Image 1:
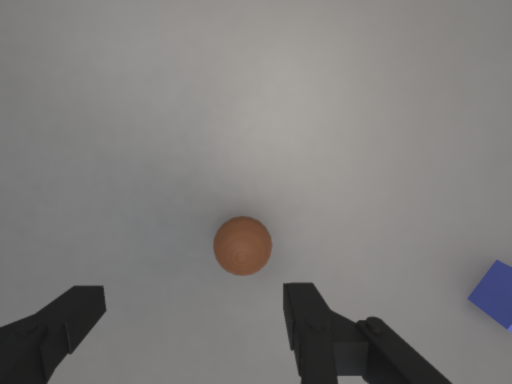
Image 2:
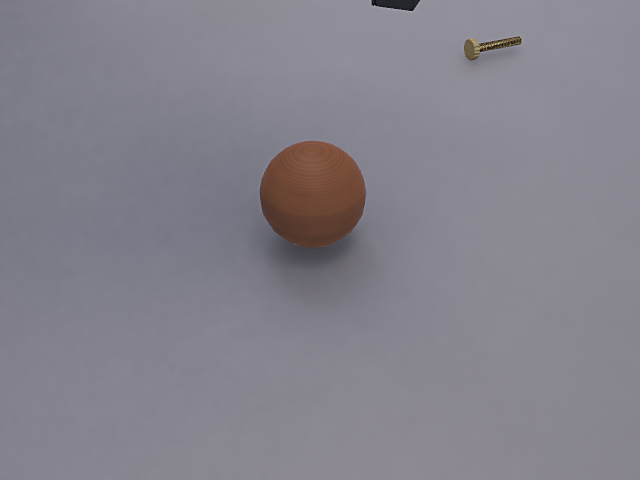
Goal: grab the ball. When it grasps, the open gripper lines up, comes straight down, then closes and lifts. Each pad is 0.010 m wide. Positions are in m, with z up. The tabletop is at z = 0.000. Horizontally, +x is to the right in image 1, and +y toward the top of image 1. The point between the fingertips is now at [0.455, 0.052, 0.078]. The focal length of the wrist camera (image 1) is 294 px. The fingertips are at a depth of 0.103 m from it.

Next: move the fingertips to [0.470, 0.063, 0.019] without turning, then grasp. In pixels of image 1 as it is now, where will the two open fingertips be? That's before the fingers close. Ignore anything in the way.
[183, 219] and [298, 217]

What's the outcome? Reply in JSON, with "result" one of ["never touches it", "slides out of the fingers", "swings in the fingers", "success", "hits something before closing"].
{"result": "slides out of the fingers"}

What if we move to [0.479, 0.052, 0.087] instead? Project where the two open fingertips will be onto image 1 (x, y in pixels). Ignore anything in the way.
[168, 312] and [360, 310]

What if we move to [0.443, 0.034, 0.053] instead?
[109, 303] and [249, 301]

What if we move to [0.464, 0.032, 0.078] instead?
[134, 348] and [305, 345]

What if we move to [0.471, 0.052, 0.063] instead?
[163, 276] and [317, 274]

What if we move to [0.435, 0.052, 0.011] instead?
[126, 233] and [235, 232]

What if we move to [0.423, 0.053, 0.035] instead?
[83, 248] and [209, 246]
